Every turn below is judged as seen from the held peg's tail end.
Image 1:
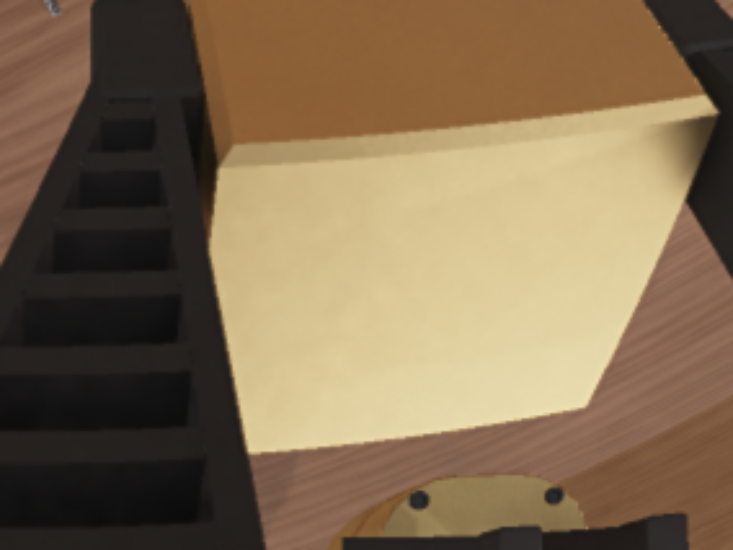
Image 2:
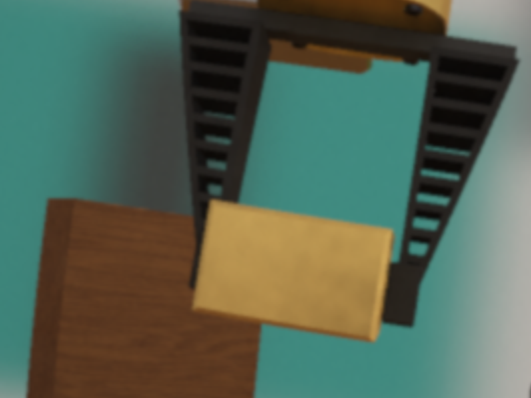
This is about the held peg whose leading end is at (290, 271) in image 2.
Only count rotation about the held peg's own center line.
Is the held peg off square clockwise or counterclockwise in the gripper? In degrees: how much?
0°
